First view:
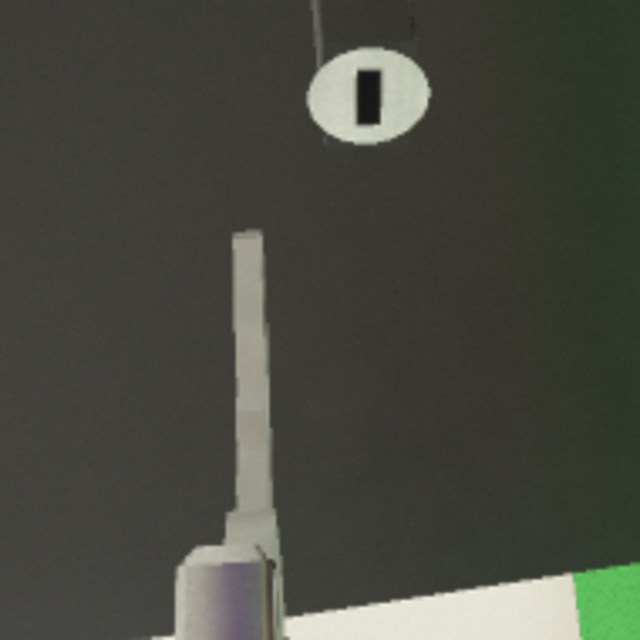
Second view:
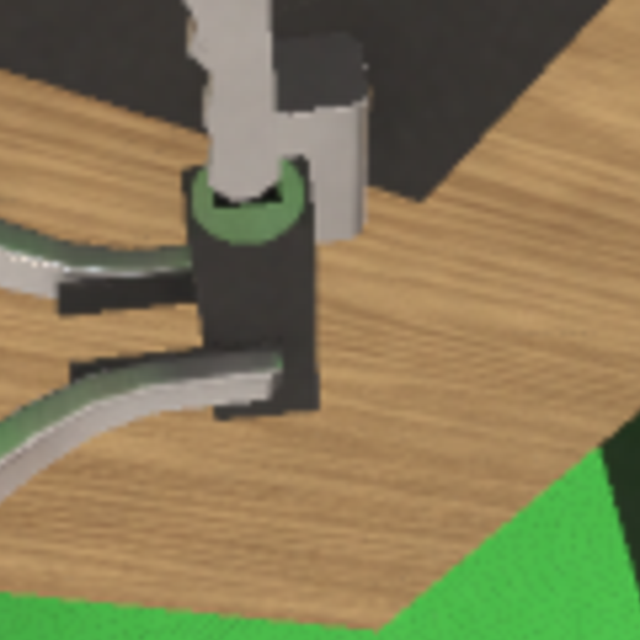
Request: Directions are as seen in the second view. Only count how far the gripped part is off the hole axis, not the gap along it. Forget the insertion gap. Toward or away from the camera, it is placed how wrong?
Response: Too much toward the camera
